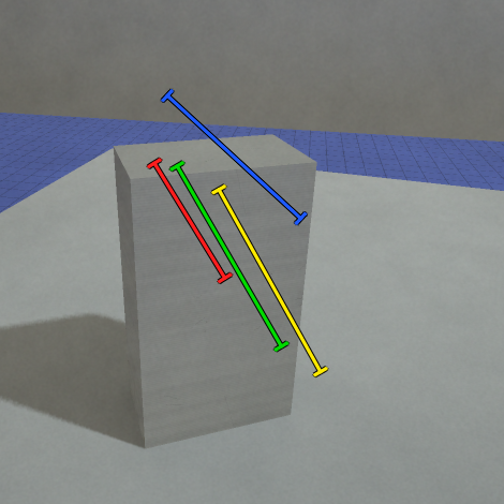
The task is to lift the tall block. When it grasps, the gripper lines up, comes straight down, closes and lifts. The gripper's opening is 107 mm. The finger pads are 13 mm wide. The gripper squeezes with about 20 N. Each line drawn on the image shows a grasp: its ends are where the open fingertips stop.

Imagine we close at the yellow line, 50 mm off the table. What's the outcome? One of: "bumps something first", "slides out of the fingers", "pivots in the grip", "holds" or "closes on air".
holds
